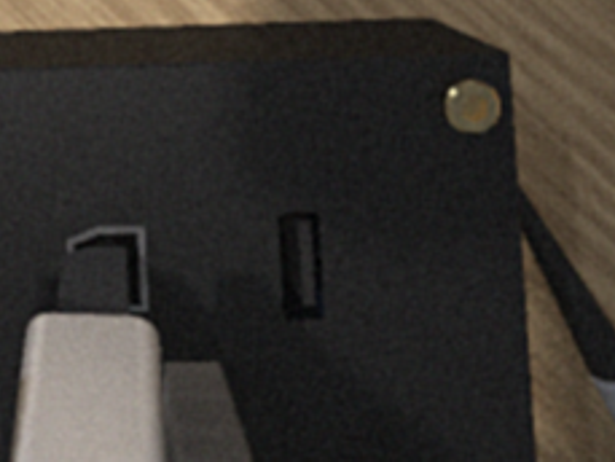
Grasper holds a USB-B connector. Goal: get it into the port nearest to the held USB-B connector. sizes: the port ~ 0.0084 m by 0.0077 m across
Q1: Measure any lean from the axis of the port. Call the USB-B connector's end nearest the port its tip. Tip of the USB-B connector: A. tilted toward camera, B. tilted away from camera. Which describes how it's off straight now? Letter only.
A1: A
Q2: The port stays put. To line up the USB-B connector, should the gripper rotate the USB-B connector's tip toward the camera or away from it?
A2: Rotate the tip 8° away from the camera.
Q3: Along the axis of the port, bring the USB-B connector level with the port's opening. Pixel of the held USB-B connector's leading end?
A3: [94, 270]
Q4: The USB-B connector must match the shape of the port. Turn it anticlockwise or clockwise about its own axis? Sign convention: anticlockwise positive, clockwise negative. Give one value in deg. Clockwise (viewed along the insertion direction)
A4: 0
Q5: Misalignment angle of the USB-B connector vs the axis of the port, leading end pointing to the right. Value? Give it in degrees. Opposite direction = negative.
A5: 5
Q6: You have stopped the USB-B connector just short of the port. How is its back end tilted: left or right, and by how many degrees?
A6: Left, 5°
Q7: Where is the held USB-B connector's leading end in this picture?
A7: [95, 278]
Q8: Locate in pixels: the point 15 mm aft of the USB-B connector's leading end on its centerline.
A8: [92, 382]
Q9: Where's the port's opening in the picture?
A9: [107, 269]
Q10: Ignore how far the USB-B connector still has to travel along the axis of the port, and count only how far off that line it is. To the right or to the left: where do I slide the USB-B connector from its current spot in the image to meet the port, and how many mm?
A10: To the right, 1 mm
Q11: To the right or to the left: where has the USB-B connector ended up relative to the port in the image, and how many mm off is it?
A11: To the left, 1 mm
